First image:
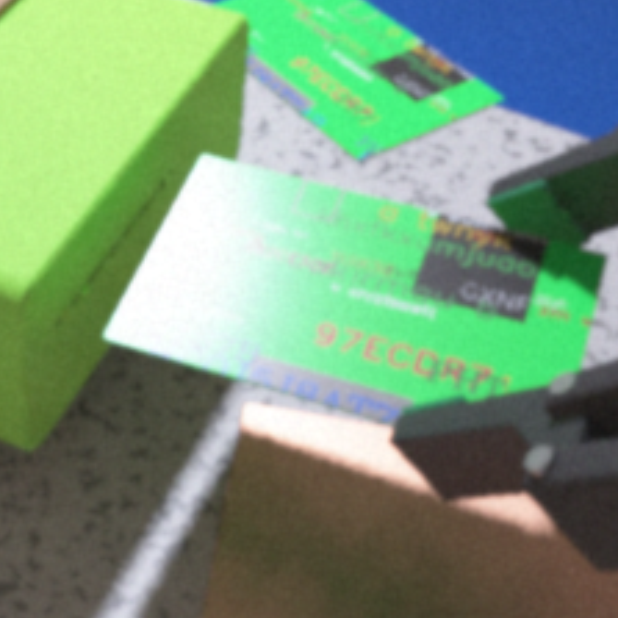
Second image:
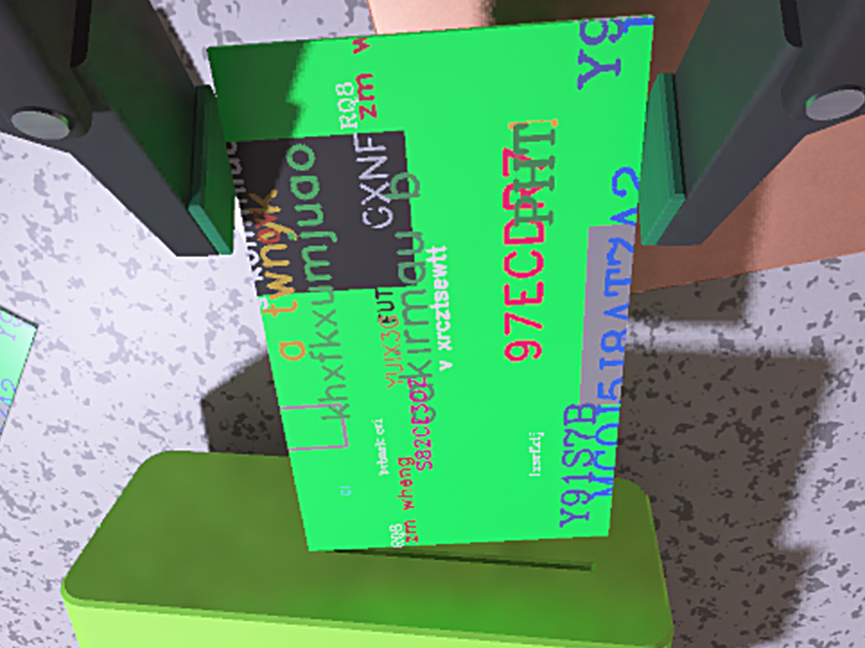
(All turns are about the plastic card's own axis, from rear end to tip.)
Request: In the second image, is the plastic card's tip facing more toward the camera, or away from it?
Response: Away
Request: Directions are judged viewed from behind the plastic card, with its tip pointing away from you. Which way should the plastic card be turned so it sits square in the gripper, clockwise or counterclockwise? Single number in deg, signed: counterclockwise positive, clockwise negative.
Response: -0.7
